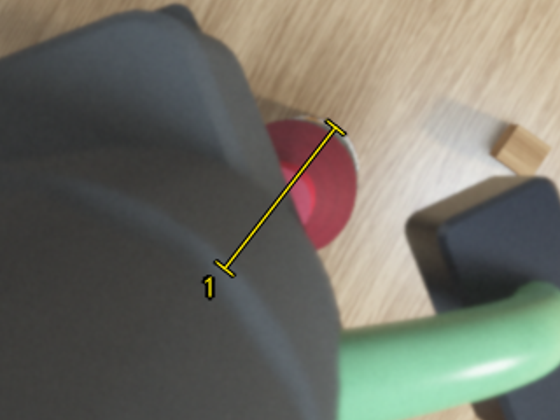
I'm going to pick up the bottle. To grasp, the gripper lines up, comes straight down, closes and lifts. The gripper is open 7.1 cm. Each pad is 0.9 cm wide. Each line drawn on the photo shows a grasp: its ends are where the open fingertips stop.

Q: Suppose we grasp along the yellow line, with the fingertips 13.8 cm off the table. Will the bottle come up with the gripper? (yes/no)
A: yes
